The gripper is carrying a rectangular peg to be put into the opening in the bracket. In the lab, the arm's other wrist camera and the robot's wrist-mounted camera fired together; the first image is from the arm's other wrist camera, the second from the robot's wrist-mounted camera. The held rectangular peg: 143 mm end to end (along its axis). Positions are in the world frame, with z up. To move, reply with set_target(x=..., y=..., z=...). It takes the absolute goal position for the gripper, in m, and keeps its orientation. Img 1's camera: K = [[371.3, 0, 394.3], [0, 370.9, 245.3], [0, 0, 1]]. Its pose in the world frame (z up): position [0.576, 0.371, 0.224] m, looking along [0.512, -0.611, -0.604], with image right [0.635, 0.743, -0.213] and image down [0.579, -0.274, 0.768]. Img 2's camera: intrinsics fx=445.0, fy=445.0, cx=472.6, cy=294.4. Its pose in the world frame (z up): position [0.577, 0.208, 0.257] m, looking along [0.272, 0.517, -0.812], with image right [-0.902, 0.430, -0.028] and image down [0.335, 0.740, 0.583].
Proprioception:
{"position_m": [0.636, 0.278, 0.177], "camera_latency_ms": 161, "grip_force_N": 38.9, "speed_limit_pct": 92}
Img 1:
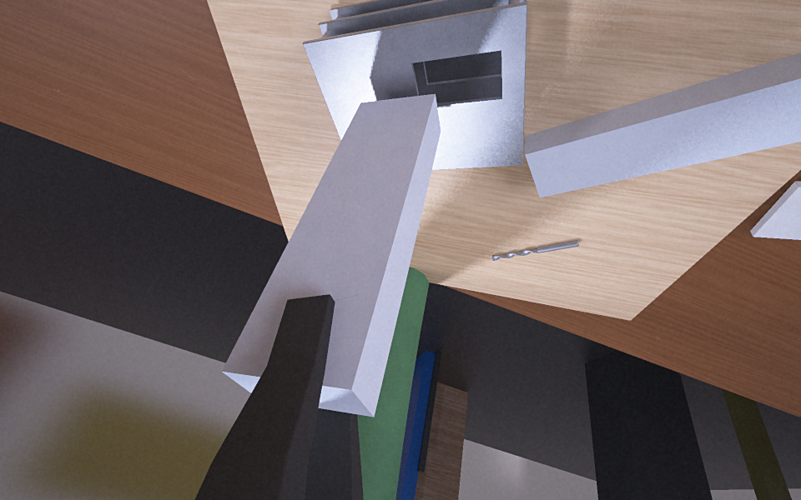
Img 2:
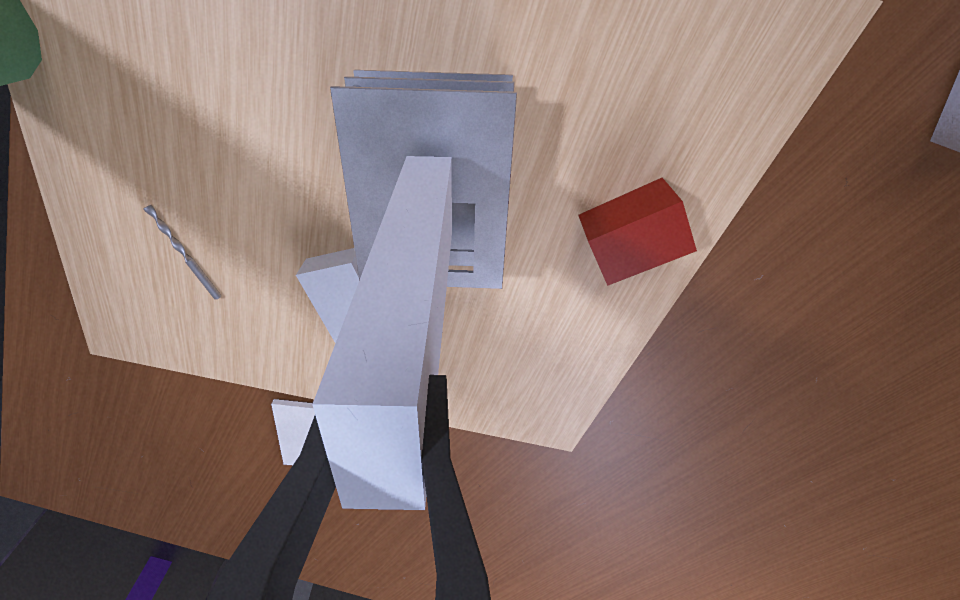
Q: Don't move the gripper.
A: set_target(x=0.636, y=0.278, z=0.177)
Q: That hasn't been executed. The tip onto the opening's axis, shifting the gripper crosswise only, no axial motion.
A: set_target(x=0.640, y=0.308, z=0.177)
